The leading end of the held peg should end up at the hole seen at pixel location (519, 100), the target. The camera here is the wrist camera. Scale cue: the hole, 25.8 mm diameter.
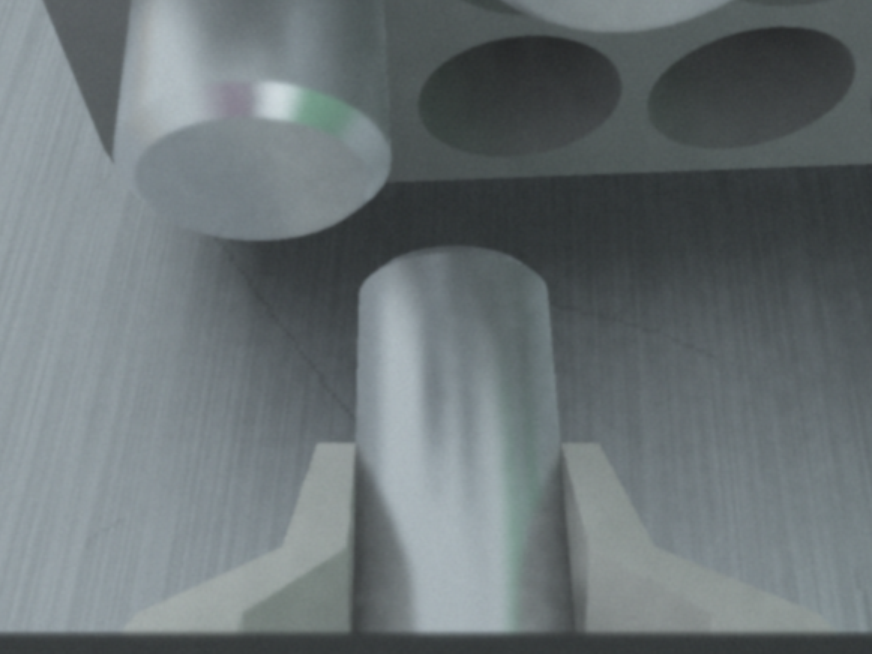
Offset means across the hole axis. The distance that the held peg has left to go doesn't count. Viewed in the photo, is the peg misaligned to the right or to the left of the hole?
Left
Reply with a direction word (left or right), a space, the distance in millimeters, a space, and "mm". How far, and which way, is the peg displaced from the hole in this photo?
left 10.9 mm
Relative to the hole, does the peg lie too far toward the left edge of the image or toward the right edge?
It lies too far toward the left edge.
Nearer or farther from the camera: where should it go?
nearer
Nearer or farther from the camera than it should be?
farther
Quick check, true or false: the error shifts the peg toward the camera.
False
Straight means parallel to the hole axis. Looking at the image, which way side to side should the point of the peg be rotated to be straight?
Left
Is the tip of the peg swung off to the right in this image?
Yes.
